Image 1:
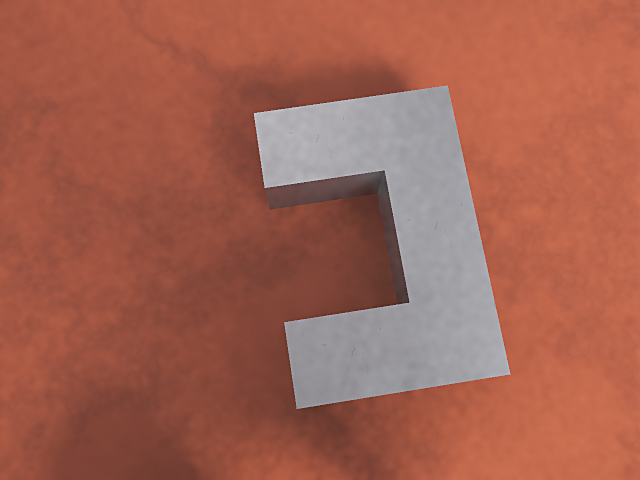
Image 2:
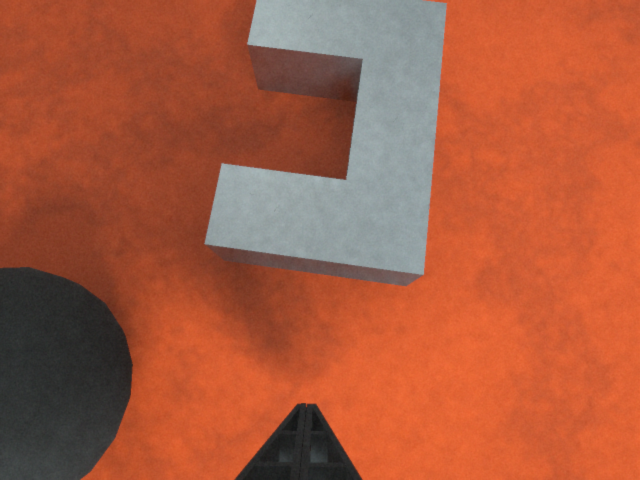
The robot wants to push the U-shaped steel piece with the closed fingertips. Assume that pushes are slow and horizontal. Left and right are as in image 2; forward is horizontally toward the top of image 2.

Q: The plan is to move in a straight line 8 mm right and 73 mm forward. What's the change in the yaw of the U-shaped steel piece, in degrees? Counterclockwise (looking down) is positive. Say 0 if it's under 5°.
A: 0

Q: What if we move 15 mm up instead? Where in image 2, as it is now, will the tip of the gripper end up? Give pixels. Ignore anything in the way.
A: (305, 424)

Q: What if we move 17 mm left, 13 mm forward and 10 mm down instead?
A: (261, 371)
